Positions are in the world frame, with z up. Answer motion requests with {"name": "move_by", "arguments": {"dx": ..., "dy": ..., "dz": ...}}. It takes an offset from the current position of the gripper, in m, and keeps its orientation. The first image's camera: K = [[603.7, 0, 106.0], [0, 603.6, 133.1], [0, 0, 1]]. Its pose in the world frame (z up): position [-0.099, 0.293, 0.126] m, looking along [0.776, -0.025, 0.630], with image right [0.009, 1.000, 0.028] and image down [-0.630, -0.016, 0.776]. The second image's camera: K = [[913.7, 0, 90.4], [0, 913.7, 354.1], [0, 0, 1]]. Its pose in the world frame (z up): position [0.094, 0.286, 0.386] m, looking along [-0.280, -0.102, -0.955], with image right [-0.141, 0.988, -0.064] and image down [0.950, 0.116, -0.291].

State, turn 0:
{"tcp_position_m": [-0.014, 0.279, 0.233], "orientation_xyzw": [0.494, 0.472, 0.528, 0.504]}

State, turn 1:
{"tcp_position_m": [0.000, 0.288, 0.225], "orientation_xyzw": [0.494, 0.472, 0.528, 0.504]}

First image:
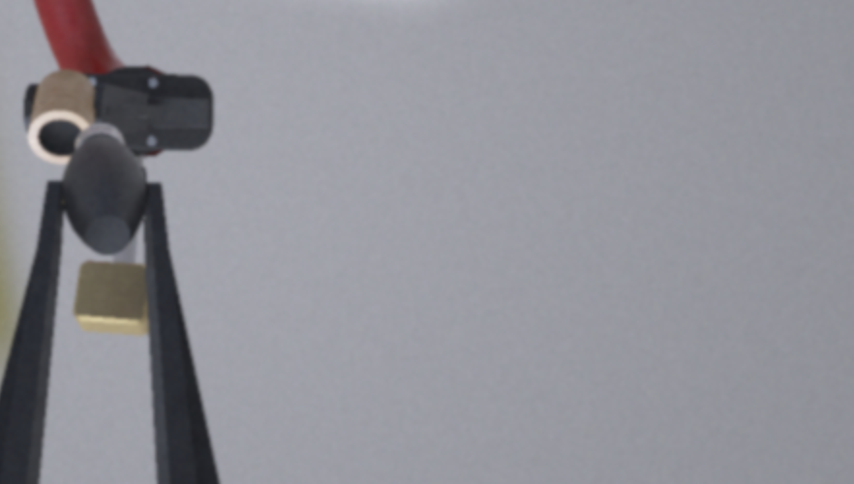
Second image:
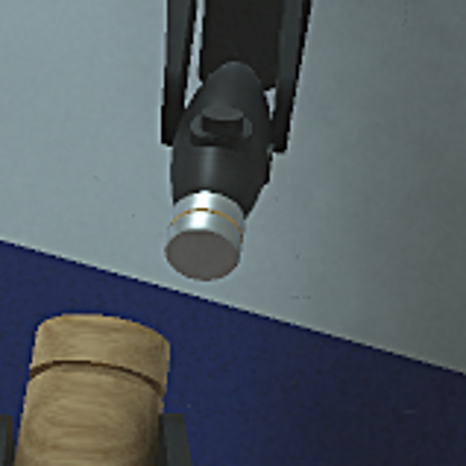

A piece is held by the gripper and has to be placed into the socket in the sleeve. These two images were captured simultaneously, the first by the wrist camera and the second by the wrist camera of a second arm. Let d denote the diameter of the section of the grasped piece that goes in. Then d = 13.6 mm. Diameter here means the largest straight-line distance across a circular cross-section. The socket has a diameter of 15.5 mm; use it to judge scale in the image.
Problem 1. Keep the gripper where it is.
{"name": "move_by", "arguments": {"dx": 0.000, "dy": 0.000, "dz": 0.000}}
